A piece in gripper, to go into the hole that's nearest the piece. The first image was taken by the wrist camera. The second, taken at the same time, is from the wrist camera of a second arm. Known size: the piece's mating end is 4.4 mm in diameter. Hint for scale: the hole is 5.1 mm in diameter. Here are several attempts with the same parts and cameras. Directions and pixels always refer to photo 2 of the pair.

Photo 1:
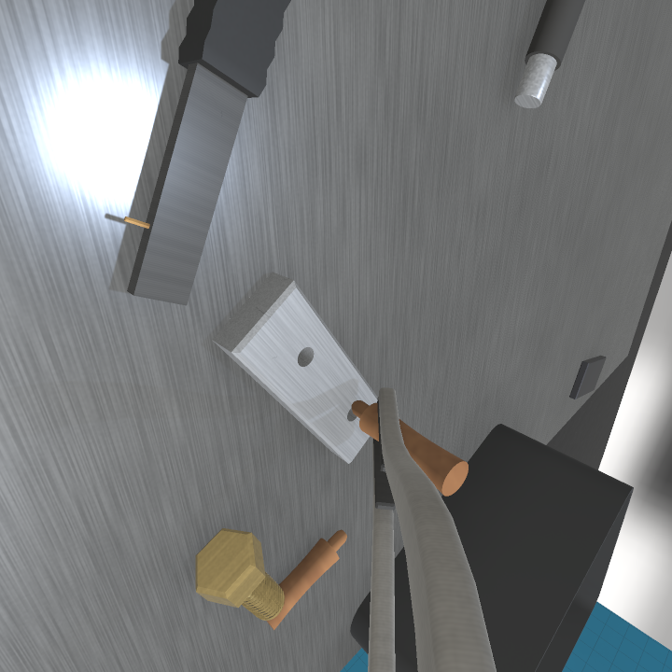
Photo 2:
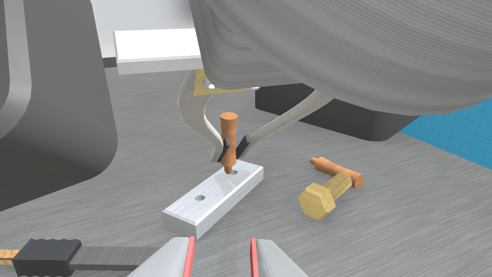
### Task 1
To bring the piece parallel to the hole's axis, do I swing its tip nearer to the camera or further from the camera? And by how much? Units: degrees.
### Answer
6 degrees nearer
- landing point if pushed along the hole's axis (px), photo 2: (228, 173)

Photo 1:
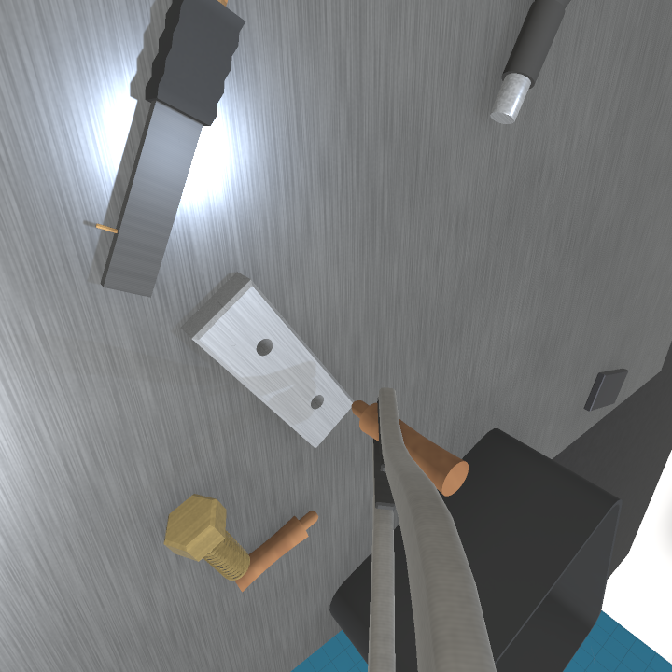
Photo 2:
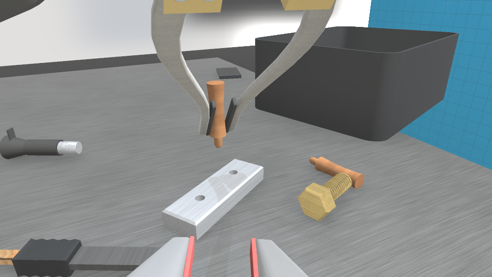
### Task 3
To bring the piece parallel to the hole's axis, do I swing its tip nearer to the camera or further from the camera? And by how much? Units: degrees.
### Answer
0 degrees
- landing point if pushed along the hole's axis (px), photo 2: (219, 173)
